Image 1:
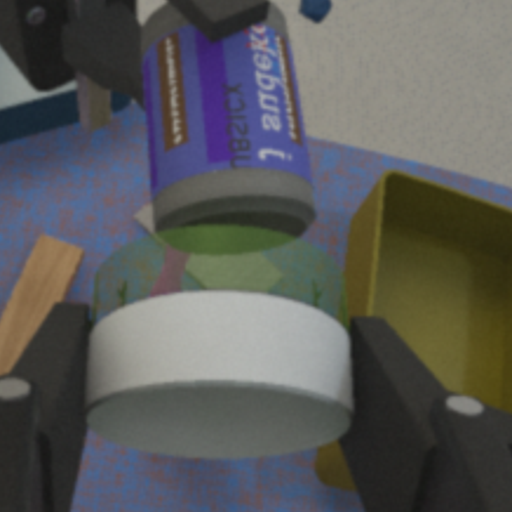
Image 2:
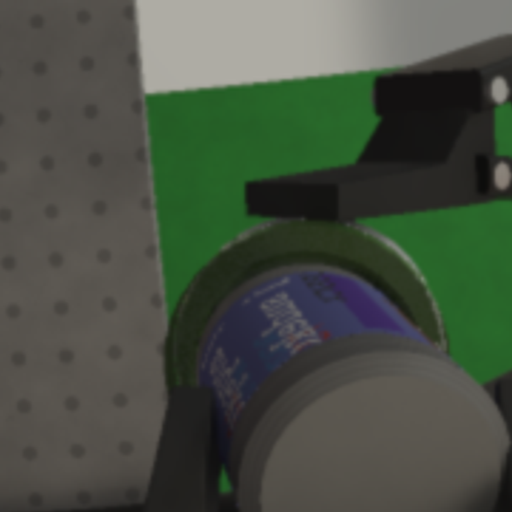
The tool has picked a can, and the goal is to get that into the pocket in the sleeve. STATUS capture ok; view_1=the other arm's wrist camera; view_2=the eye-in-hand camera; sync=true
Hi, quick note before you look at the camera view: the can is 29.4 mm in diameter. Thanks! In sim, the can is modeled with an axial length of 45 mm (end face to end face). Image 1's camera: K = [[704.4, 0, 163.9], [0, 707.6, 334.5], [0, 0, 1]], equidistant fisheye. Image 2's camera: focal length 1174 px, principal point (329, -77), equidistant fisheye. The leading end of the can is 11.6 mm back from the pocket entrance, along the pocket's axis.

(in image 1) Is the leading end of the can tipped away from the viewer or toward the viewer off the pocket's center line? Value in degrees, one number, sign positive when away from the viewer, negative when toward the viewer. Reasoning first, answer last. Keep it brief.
Leading end at (236, 235)
30 mm back along its center line: (220, 88)
If it were straight, that would be at (234, 108)
The difference has a component of 23.8 px toward the viewer
At about 3.37 px/mm, that's 23.8 / 3.37 = 7.1 mm
Its back end leans asin(7.1 / 30) = 14° that way, so its leading end points away from the viewer
Final answer: +14

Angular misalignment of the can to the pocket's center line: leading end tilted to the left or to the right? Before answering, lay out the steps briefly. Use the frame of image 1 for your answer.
Leading end at (236, 235)
30 mm back along its center line: (220, 88)
If it were straight, that would be at (234, 108)
The difference has a component of 13.3 px to the left
At about 5.08 px/mm, that's 13.3 / 5.08 = 2.6 mm
Its back end leans asin(2.6 / 30) = 5° that way, so its leading end points to the right
Final answer: right

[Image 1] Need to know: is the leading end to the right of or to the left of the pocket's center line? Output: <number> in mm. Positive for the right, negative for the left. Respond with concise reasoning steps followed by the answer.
Leading end at (236, 235), pocket at (219, 291)
Gap along the axis ≈ 11.6 mm
Pushed straight in, it lands at (237, 293)
Its miss has a component of 17.4 px to the right
Scale that way ≈ 5.85 px/mm
Offset = 17.4 / 5.85 = 3.0 mm
Final answer: +3.0

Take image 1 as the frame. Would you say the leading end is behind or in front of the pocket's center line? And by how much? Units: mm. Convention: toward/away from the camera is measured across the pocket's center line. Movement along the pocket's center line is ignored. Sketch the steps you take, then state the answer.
Image 1: leading end at (236, 235), pocket at (219, 291)
Image 2: leading end at (300, 361), pocket at (306, 365)
Let g be the gap along the axis, d the offset away from image 1's camera, and s the offset to the right in image 1
s ≈ 3.0 mm
In image 1 it looks 10.1 mm out along the axis: 0.89 g - 0.45 d + 0.01 s = 10.1
In image 2 it looks -1.0 mm across the axis (right is positive): -1.0 d - 0.09 s = -1.0
Solving: g = 11.7 mm, d = 0.7 mm
Final answer: 0.7 mm behind
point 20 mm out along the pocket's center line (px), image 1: (219, 194)
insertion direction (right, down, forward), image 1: [-0.04, 0.92, -0.39]
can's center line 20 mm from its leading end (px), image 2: (331, 409)
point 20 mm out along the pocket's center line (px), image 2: (301, 396)
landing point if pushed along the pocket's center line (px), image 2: (303, 346)
